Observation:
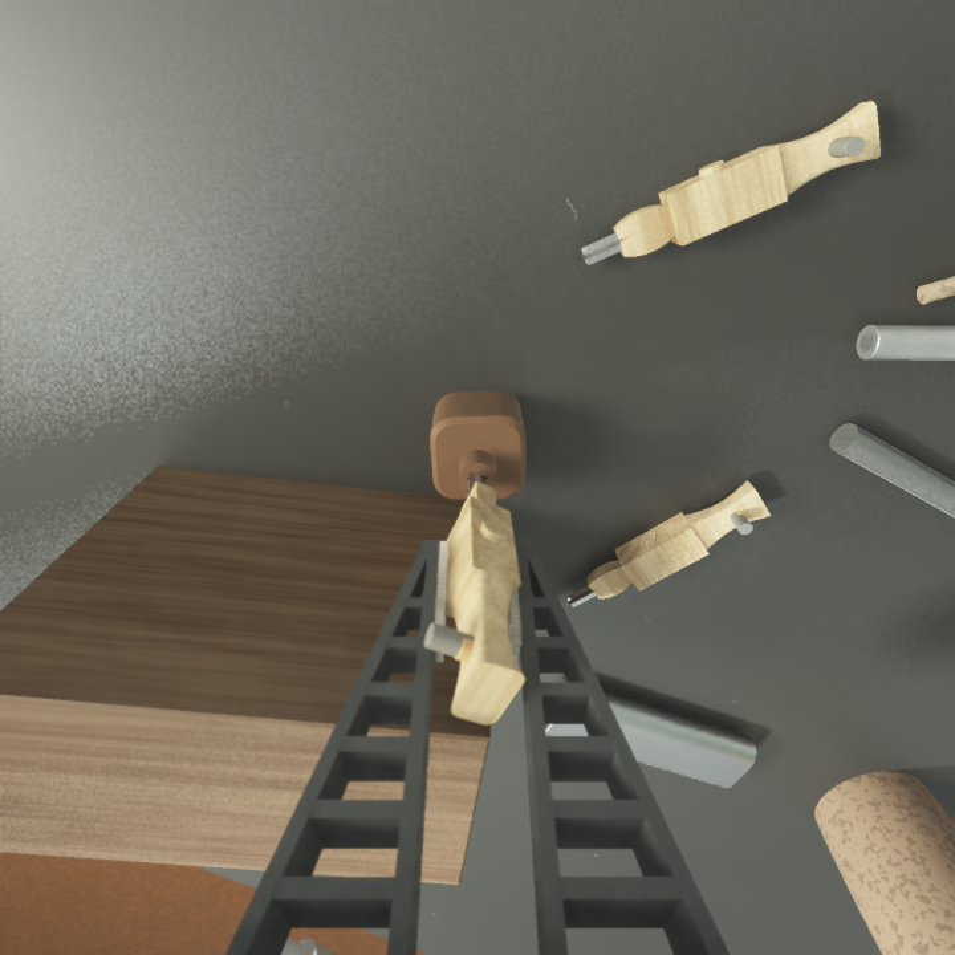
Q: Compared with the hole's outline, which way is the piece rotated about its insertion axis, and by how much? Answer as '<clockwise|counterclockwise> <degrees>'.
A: clockwise 26.7
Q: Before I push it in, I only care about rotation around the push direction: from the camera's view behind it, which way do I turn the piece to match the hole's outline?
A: Counterclockwise
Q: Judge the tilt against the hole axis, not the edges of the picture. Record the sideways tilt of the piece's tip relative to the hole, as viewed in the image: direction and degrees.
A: Left, 1.6°
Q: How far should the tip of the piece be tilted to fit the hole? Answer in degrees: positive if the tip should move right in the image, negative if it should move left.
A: +1.6°
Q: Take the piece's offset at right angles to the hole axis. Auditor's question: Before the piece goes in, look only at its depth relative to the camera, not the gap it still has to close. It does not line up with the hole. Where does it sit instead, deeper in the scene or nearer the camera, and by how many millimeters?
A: Nearer the camera, 2 mm
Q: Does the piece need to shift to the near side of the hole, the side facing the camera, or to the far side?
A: far
